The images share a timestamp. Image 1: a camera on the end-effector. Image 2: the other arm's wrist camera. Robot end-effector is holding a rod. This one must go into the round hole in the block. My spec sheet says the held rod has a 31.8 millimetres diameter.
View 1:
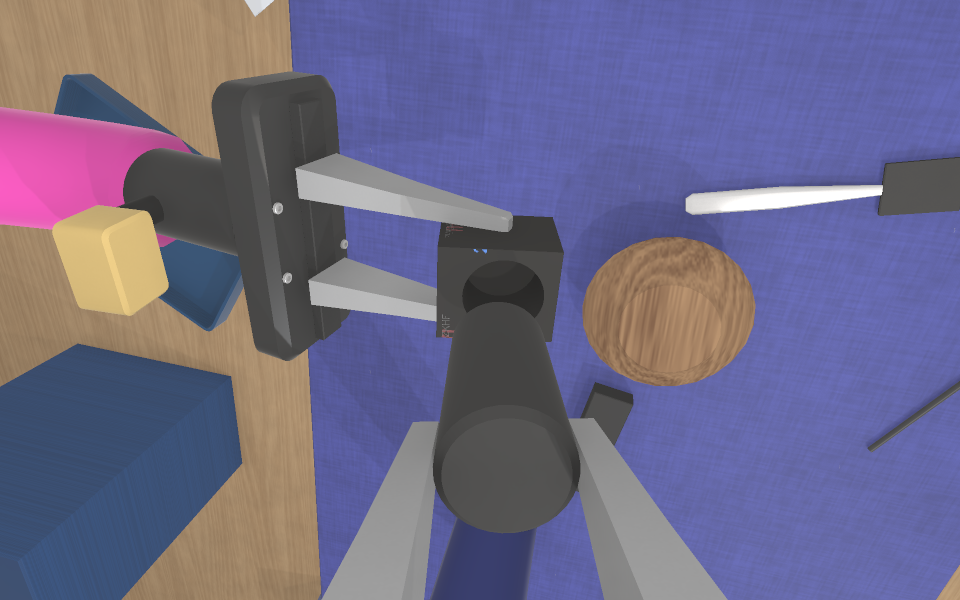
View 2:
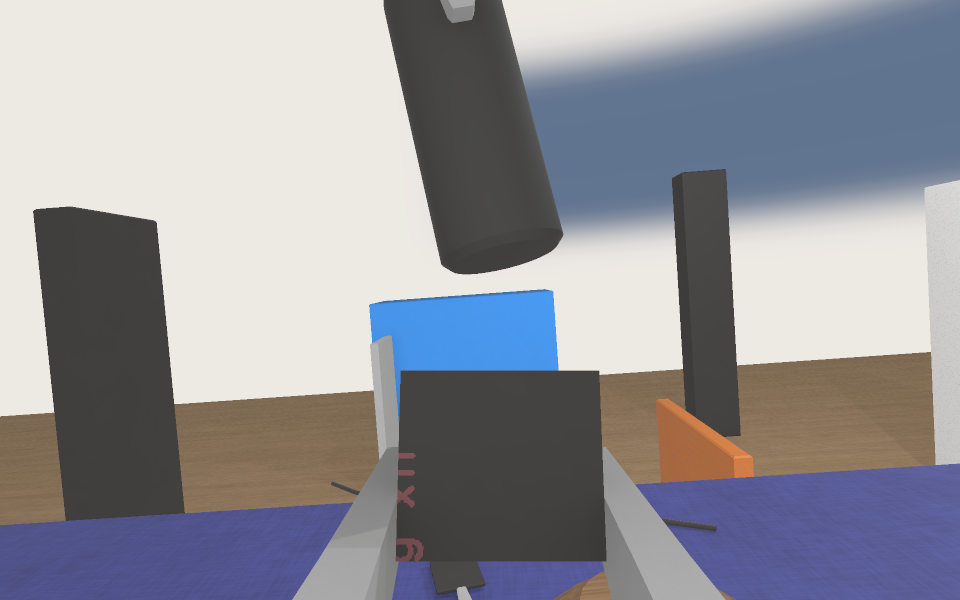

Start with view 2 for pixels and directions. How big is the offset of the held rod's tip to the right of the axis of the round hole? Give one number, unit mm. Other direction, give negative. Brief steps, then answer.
Leading end at [503, 257], round hole at [496, 376]
Gap along the axis ≈ 29.7 mm
Pushed straight in, it lands at [504, 375]
Its miss has a component of 8.4 px to the right
Scale that way ≈ 4.05 px/mm
Offset = 8.4 / 4.05 = 2.1 mm
Answer: 2.1

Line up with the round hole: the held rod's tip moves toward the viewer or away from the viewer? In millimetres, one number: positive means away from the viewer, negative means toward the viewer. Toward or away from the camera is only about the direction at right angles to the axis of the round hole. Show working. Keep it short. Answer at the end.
View 2: leading end at [503, 257], round hole at [496, 376]
View 1: leading end at [497, 344], round hole at [503, 297]
Let g be the gap along the axis, d the offset away from view 2's camera, and s the offset to the right in view 2
s ≈ 2.1 mm
In view 2 it looks 29.8 mm out along the axis: 1.0 g - 0.05 d = 29.8
In view 1 it looks -3.1 mm across the axis (right is positive): 0.98 d - 0.18 s = -3.1
Solving: g = 29.7 mm, d = -2.8 mm
Answer: 2.8

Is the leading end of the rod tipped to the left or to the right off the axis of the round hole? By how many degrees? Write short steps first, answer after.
Leading end at [503, 257]
50 mm back along its center line: [460, 80]
If it were straight, that would be at [502, 78]
The difference has a component of 41.5 px to the left
At about 3.71 px/mm, that's 41.5 / 3.71 = 11.2 mm
Its tail end leans asin(11.2 / 50) = 13° that way, so its leading end points to the right
Answer: right, 13°
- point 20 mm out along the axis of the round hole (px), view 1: [505, 324]
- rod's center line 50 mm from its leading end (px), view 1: [502, 414]
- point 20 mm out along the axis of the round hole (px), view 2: [496, 297]
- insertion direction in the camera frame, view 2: [0.00, 0.98, -0.18]
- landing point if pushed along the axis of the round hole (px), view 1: [495, 301]

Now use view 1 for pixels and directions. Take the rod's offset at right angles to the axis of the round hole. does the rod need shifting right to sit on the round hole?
yes
